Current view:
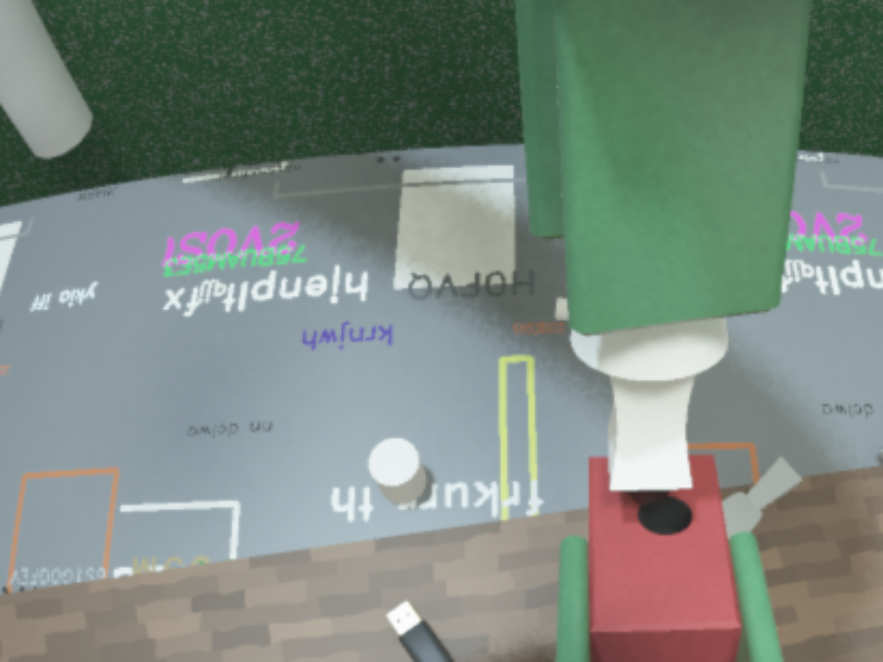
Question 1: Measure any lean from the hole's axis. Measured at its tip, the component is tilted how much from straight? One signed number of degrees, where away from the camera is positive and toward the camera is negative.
-2°
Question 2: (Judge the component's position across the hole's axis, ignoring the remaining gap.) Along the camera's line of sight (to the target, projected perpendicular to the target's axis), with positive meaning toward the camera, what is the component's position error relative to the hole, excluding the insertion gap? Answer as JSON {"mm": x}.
{"mm": -1.9}
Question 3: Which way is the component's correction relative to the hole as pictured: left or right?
Right
